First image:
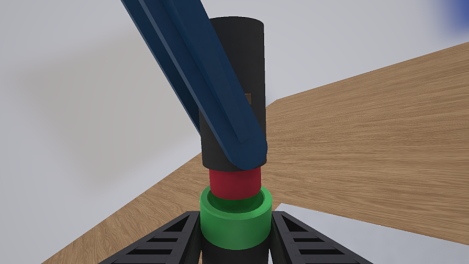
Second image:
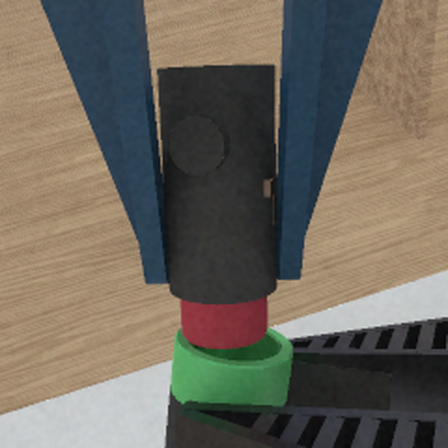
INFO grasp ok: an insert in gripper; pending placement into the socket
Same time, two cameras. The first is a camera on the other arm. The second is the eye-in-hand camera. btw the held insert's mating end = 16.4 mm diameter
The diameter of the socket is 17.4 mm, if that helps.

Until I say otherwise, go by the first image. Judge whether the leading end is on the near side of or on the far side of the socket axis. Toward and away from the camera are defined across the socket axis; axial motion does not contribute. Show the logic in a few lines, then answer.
The first image: leading end at (235, 188), socket at (236, 195)
The second image: leading end at (224, 332), socket at (234, 340)
Let g be the gap along the axis, d the offset away from the first image's camera, and s the offset to the right in the first image
s ≈ -0.1 mm
In the first image it looks 2.1 mm out along the axis: 0.85 g + 0.53 d = 2.1
In the second image it looks -2.0 mm across the axis (right is positive): -0.95 d + 0.32 s = -2.0
Solving: g = 1.2 mm, d = 2.1 mm
Final answer: Far side
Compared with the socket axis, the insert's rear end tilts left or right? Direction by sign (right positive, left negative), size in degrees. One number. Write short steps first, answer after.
Leading end at (235, 188)
30 mm back along its center line: (231, 94)
If it were straight, that would be at (237, 95)
The difference has a component of 5.7 px left
At about 3.42 px/mm, that's 5.7 / 3.42 = 1.7 mm
Its rear end leans asin(1.7 / 30) = 3° that way, so its leading end points right
Final answer: -3
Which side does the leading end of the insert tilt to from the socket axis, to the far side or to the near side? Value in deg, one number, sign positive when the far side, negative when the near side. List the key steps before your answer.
If it were straight, the insert would be seen about 60° from end-on
It's seen about 67° from end-on
Its rear end leans 67 - 60 = 7° to the far side, so its leading end points to the near side
Final answer: -7
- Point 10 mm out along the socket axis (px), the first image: (236, 166)
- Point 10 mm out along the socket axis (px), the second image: (239, 290)
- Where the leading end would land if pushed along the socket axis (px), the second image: (224, 337)
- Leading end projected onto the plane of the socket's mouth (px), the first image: (235, 192)
